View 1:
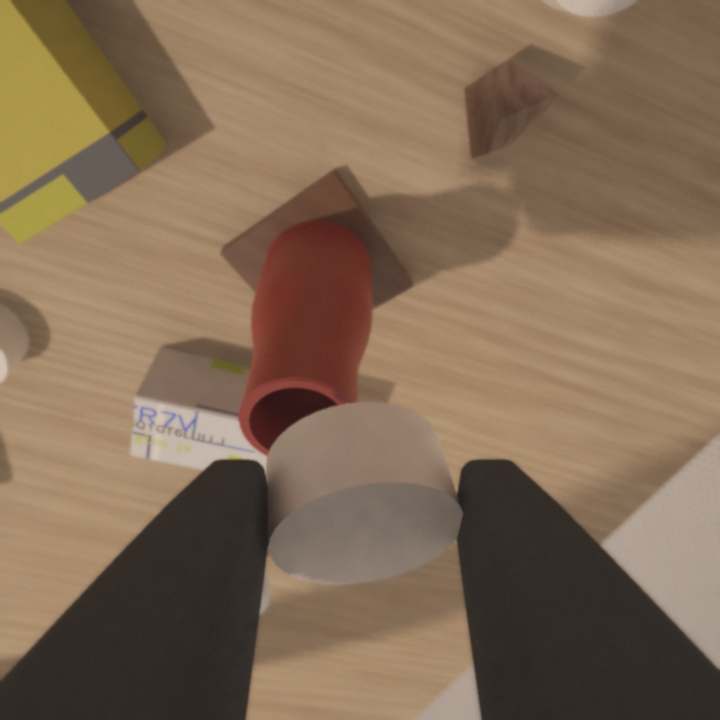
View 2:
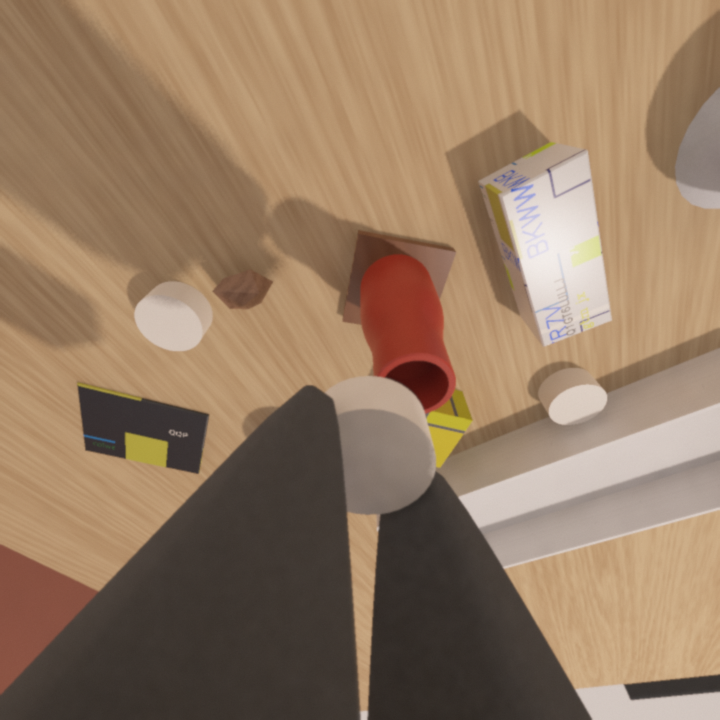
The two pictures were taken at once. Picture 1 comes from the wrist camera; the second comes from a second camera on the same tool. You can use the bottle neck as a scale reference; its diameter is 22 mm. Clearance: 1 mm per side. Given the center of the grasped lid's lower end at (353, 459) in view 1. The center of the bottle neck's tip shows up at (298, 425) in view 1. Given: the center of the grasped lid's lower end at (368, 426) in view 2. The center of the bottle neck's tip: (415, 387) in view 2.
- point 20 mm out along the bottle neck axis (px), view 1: (286, 515)
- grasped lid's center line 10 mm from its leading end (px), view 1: (364, 518)
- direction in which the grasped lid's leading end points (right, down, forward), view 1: [-0.15, -0.68, 0.72]
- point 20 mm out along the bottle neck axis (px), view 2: (426, 445)
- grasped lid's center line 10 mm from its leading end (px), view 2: (368, 455)
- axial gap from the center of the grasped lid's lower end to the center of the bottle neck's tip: 0.016 m
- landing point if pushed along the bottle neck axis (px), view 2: (366, 382)
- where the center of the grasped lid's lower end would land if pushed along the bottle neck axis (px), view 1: (354, 392)
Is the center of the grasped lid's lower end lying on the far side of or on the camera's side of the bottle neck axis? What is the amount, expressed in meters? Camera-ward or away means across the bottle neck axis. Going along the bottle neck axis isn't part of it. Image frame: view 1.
0.009 m to the camera's side
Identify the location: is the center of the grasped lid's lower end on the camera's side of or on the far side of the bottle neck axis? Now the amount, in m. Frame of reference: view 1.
0.009 m to the camera's side
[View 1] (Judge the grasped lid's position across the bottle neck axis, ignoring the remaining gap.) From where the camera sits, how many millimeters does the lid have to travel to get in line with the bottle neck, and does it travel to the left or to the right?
10 mm, to the left
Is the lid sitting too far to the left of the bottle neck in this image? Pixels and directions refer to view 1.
No
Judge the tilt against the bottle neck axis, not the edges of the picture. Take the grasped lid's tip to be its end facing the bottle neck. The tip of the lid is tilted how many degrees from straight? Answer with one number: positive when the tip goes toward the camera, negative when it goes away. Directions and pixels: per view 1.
+6°
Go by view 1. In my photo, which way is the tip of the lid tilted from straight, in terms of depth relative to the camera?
Toward the camera
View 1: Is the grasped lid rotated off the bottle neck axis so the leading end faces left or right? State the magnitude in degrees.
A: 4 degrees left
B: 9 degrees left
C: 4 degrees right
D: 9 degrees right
B
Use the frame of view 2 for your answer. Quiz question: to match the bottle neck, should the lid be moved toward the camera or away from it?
Away from it
